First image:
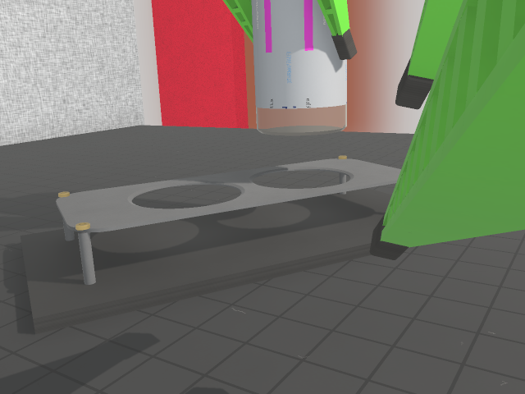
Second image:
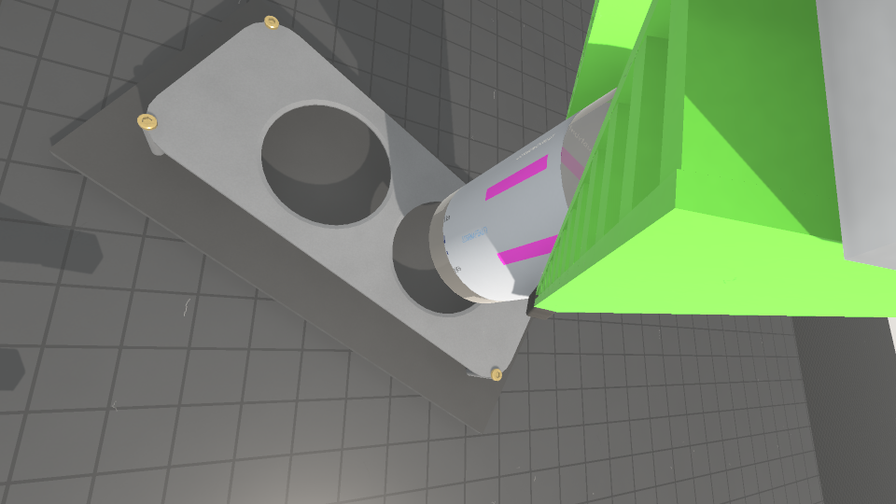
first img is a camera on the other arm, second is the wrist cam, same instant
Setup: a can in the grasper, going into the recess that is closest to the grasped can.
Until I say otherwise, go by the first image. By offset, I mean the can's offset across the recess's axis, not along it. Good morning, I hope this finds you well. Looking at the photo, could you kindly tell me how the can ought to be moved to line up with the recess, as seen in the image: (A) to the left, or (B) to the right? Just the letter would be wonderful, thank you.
A

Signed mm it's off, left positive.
-1 mm

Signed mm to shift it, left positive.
1 mm

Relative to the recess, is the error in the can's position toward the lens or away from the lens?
Away from the lens
